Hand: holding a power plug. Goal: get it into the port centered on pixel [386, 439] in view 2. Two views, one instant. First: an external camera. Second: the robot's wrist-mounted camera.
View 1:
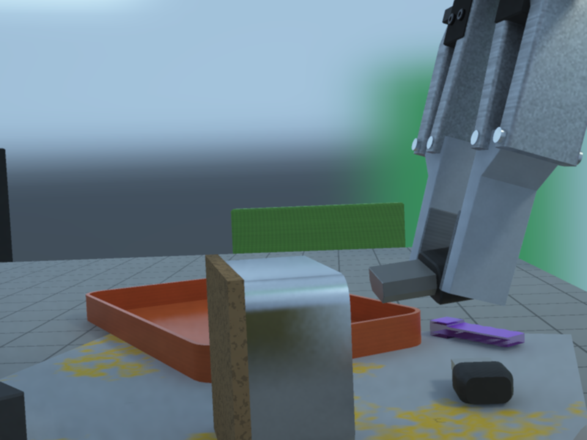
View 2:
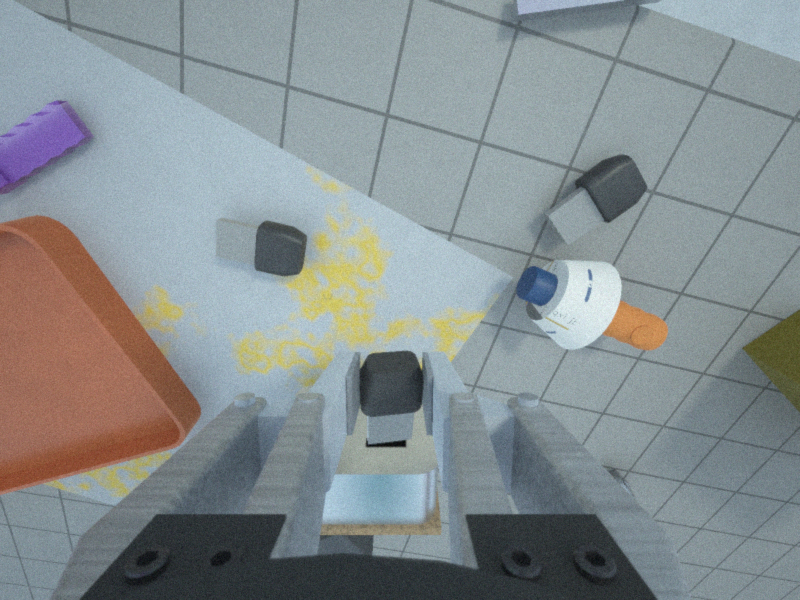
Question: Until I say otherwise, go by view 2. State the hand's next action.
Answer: Tilt the power plug's tail end 2.7° to the left and 5.4° further from the camera, pivoting on its leading end. Twist it 10.4° clockwise, as seen from its tail end. Move the power plug 1.1 mm to the left and 10.7 mm further from the camera. Then slide it straight in.
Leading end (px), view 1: (376, 286)
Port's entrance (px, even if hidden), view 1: (332, 321)
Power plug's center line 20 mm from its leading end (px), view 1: (435, 276)
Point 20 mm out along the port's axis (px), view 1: (392, 316)
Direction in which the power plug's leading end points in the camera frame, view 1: [-0.98, 0.14, -0.14]
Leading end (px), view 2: (388, 433)
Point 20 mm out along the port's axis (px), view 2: (385, 404)
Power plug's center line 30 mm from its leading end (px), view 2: (391, 376)
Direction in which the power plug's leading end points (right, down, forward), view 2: [-0.05, 0.86, 0.51]
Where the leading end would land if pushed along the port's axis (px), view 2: (389, 460)
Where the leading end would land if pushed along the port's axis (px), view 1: (332, 289)

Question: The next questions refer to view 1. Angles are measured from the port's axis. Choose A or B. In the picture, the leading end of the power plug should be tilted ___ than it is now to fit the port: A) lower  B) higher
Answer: B

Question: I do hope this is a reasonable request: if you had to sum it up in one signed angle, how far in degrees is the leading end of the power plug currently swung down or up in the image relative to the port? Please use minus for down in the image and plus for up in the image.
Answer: -4.6°

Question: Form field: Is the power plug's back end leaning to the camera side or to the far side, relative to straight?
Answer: The back end leans 3.8° to the camera side.
